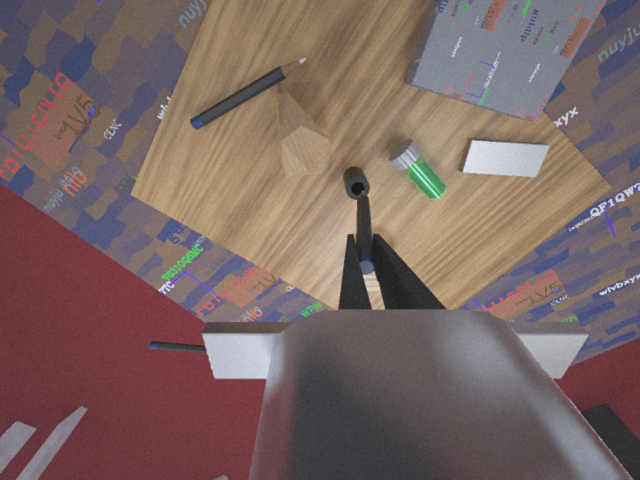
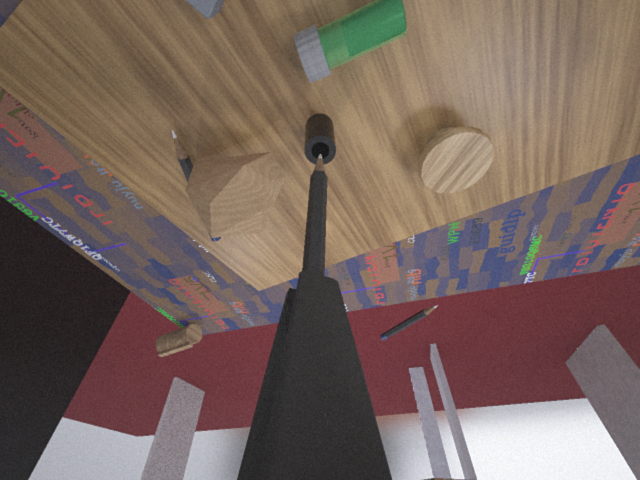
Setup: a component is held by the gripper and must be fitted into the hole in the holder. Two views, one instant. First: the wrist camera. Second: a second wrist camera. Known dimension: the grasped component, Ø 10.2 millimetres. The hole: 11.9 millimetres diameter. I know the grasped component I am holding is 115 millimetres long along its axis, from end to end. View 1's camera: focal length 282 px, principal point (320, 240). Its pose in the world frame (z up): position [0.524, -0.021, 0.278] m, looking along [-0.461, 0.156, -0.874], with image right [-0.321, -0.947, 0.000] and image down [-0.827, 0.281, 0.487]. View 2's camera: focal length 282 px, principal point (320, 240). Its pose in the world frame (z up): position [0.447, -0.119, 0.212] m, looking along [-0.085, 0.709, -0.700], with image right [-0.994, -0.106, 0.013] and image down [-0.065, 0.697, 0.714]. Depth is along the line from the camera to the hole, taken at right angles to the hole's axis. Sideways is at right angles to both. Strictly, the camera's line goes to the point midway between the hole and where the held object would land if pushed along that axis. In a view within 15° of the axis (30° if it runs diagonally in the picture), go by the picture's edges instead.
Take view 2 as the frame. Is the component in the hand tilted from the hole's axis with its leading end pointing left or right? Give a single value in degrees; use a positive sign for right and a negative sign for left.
3

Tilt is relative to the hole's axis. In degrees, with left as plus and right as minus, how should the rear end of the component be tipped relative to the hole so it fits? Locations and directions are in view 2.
-3°

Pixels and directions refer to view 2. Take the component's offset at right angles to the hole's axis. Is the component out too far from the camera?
No

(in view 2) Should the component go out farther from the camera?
Yes

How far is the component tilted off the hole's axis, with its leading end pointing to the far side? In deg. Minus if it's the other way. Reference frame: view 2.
-6

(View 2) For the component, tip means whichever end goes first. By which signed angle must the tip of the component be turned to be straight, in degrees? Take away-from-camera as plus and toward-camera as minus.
+6°
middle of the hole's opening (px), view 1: (357, 188)
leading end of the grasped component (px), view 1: (362, 191)
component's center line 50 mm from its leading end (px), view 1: (363, 215)
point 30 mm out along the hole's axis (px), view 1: (362, 201)
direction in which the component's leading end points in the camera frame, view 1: [0.12, -0.48, 0.87]
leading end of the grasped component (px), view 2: (320, 154)
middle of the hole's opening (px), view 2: (320, 151)
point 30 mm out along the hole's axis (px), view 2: (320, 175)
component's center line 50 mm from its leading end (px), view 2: (316, 211)
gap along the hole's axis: 11.1 mm
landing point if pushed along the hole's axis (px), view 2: (320, 146)
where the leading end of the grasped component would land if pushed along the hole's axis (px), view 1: (361, 187)

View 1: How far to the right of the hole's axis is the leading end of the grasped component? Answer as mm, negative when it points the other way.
3.3

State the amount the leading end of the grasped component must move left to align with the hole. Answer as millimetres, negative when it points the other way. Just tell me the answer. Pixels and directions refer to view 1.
3.3
